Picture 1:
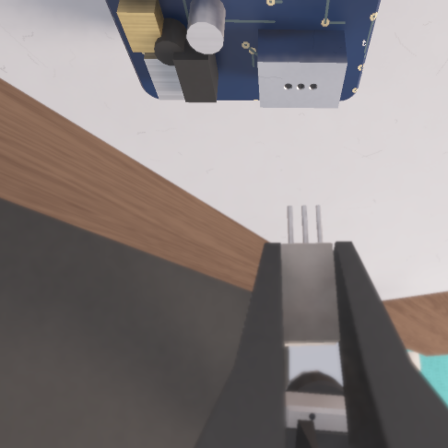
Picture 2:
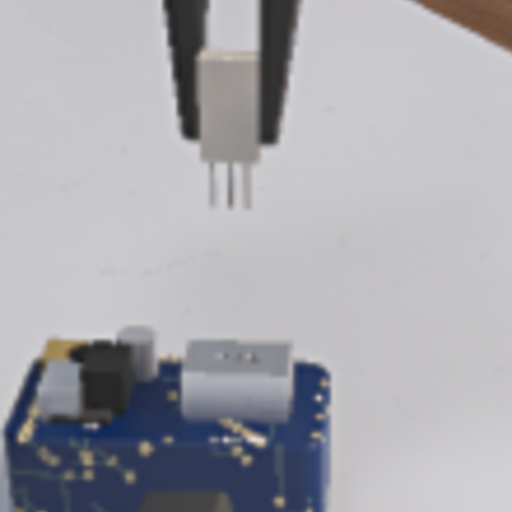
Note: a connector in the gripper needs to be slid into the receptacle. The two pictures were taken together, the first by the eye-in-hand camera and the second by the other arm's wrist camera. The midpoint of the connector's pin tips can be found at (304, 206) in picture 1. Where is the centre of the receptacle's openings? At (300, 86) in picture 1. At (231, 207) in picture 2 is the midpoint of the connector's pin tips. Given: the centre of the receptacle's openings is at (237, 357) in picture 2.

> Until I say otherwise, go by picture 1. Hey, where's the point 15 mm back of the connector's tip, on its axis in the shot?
(308, 287)
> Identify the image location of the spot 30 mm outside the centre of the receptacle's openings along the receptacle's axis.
(305, 219)
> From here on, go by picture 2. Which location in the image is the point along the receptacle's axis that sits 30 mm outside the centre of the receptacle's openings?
(232, 184)
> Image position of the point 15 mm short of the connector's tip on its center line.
(229, 113)
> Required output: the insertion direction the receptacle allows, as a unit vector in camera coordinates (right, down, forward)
[-0.08, 0.84, 0.53]
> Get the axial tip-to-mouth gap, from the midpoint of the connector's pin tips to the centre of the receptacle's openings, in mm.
26.7
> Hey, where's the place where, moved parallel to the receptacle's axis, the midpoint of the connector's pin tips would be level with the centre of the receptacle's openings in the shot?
(236, 361)
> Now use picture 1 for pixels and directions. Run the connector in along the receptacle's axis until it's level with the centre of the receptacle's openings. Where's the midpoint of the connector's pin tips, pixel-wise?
(300, 91)
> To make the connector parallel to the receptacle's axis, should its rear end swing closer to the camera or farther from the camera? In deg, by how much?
0°
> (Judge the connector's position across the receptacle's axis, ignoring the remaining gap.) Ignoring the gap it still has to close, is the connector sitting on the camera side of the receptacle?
No
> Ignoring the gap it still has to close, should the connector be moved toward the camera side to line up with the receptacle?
Yes
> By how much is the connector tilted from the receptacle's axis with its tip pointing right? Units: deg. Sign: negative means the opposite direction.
-1
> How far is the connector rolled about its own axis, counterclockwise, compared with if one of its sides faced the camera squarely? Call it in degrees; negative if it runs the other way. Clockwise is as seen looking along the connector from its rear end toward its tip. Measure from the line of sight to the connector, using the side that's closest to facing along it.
-4
